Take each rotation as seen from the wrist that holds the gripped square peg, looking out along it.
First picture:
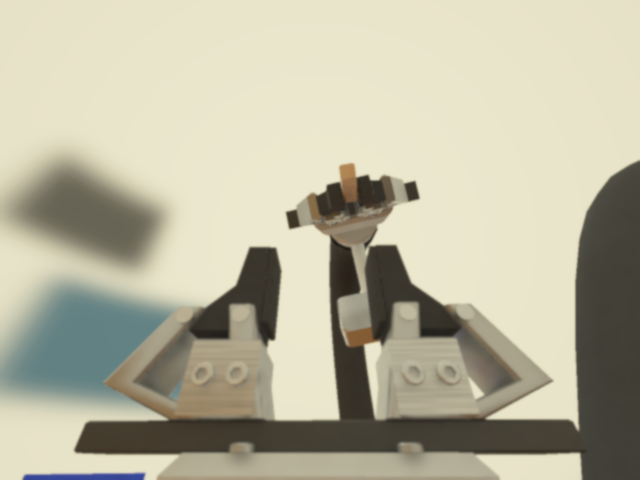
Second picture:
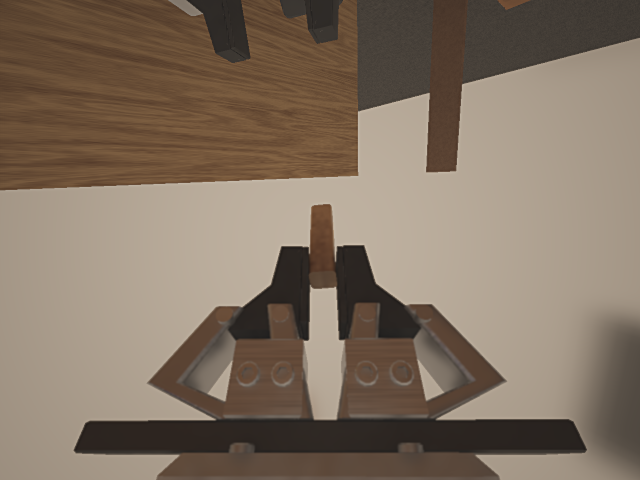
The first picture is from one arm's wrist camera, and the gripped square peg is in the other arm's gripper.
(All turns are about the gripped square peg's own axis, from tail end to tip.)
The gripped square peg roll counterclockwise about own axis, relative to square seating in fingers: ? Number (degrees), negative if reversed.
6

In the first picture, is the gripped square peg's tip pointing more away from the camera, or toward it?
Toward
